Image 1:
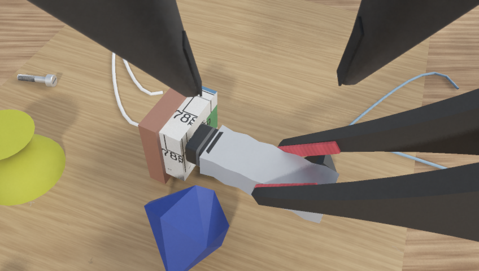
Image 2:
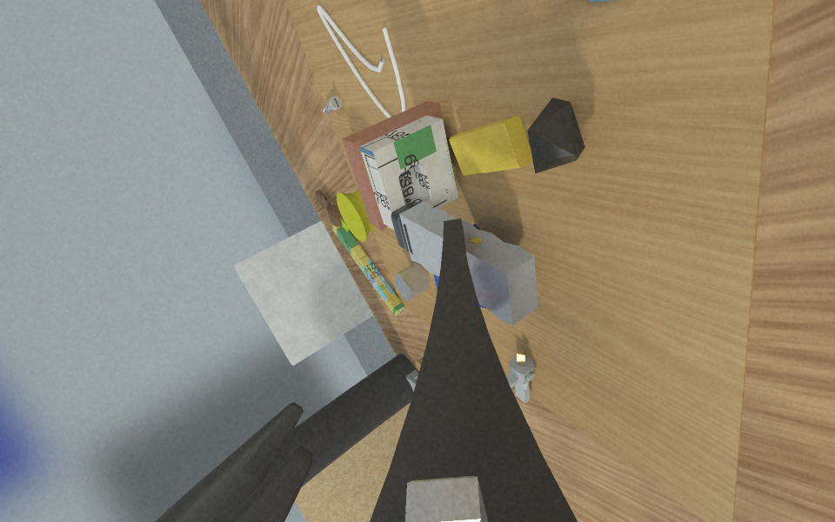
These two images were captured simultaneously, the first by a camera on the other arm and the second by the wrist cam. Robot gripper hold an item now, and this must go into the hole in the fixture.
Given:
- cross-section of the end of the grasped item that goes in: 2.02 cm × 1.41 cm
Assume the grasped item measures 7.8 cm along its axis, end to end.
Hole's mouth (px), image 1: (196, 138)
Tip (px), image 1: (194, 141)
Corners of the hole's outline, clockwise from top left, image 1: (204, 118), (205, 134), (188, 158), (186, 143)
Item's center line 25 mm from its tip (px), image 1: (235, 158)
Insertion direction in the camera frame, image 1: [-0.90, -0.36, 0.26]
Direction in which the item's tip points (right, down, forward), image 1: [-0.90, -0.36, 0.26]
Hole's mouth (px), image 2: (415, 188)
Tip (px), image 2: (405, 224)
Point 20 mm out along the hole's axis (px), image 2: (439, 199)
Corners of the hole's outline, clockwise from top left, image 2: (398, 175), (422, 162), (431, 200), (408, 212)
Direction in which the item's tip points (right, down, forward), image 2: [-0.56, -0.36, 0.75]
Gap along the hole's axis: 6.0 mm
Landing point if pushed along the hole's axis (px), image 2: (399, 220)
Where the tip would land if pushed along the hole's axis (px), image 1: (185, 137)
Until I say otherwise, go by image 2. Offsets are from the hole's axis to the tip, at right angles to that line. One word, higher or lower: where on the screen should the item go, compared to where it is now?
higher
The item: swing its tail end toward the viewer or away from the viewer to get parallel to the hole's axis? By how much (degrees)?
0°
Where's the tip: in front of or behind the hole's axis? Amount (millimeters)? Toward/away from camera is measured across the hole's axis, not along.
0.1 mm in front
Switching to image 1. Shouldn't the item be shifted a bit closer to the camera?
No
